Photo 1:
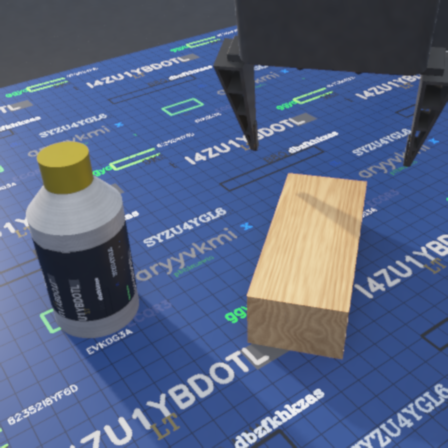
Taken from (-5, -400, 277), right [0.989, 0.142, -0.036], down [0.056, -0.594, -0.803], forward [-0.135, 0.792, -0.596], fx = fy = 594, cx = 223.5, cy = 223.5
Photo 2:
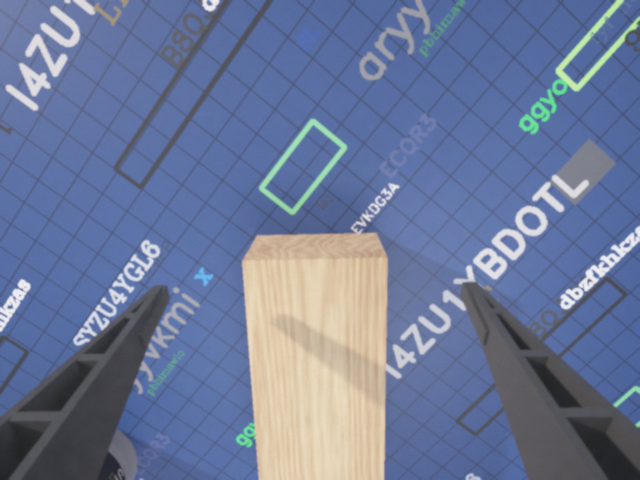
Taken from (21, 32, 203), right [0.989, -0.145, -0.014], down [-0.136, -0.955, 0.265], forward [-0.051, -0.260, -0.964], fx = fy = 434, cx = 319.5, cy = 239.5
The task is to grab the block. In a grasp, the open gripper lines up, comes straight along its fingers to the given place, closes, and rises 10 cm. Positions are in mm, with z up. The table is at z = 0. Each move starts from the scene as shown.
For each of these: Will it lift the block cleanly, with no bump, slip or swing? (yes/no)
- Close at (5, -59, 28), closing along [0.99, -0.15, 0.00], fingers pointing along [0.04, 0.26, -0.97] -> yes
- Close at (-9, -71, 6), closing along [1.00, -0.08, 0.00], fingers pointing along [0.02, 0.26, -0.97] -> yes
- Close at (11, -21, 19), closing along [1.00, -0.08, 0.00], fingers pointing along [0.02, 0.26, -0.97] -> yes
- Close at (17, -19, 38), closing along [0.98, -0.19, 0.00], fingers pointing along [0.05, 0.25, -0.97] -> no
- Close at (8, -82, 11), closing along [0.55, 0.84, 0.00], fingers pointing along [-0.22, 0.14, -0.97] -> no
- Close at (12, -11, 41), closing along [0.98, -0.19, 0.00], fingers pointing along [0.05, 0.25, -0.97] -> no
